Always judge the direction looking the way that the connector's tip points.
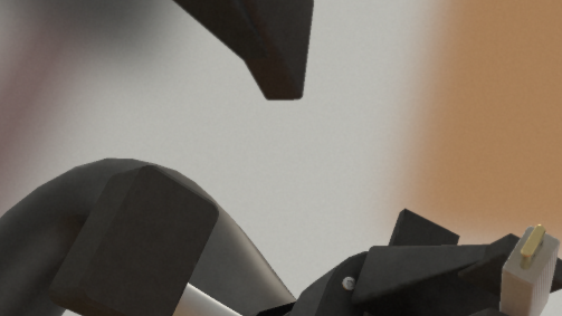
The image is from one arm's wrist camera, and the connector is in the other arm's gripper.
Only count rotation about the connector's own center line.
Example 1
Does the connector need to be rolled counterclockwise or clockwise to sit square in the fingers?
Clockwise
